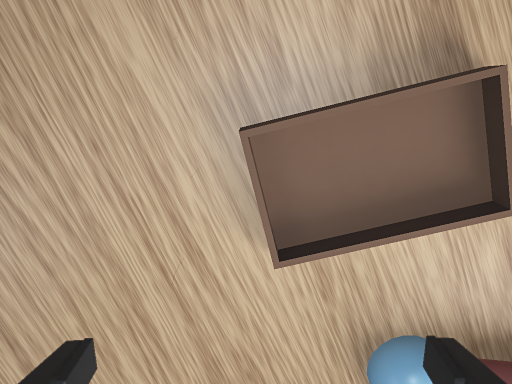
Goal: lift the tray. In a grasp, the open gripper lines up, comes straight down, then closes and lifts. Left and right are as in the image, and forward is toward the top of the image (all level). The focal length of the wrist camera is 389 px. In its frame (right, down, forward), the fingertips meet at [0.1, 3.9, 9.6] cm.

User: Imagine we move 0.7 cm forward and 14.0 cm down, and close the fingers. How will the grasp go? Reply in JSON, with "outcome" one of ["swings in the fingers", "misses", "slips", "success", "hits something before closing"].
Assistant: {"outcome": "success"}

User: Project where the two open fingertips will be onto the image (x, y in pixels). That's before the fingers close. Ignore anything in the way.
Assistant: [190, 184] and [327, 183]

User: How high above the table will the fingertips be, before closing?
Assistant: 0.8 cm

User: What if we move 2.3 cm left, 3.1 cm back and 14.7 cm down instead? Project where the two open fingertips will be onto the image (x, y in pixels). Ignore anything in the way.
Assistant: [158, 240] and [286, 239]

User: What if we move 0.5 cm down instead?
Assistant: [104, 339] and [415, 337]

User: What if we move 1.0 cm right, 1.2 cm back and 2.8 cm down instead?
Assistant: [164, 327] and [412, 325]
